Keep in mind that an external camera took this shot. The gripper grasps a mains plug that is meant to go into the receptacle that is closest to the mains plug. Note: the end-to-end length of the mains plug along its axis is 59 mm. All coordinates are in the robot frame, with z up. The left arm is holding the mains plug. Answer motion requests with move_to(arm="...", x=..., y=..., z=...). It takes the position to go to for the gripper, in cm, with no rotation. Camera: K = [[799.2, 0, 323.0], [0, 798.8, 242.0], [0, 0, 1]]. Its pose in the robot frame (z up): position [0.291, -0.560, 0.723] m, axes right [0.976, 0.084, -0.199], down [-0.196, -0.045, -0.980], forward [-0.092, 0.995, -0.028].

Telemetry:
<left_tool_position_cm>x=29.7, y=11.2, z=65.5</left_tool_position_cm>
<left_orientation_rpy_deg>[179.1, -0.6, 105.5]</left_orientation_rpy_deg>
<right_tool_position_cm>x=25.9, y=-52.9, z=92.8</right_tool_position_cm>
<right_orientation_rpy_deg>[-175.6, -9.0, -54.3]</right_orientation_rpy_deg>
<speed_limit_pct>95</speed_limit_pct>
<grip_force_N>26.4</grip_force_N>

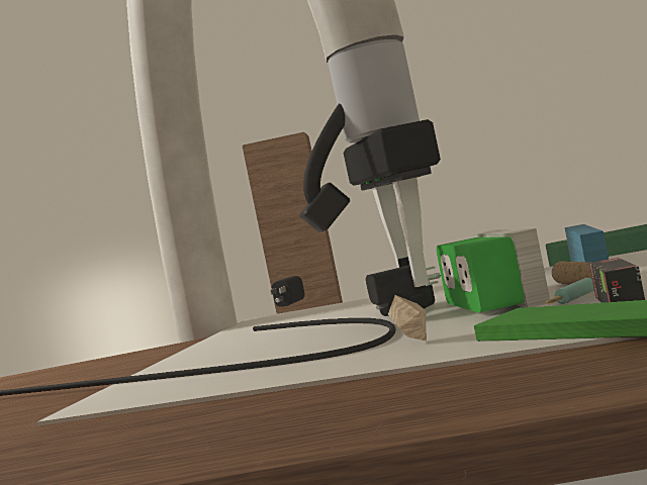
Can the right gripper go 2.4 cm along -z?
move_to(arm="right", x=25.9, y=-52.9, z=90.4)
